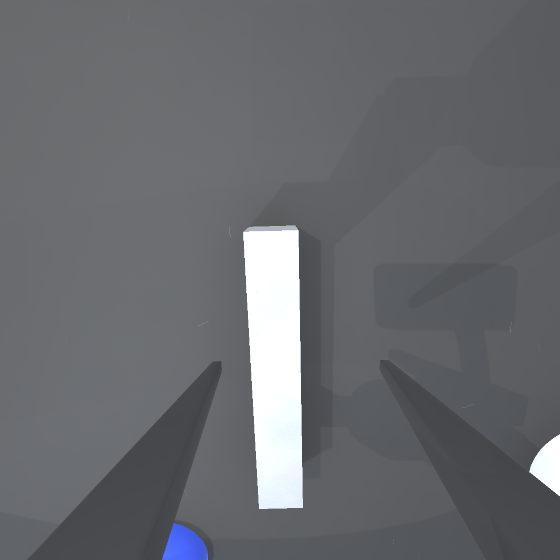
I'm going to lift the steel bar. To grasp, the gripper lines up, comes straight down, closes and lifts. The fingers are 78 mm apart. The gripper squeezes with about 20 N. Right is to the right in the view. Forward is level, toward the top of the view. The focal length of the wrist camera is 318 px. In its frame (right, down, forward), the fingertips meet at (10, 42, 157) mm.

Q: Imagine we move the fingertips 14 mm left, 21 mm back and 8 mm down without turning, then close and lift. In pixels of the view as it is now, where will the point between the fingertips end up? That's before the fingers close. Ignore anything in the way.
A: (272, 394)

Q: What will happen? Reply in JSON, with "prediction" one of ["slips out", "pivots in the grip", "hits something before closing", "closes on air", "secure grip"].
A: {"prediction": "secure grip"}

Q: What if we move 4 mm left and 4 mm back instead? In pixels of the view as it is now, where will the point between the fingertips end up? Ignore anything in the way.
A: (292, 373)

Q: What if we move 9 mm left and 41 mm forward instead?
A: (283, 283)
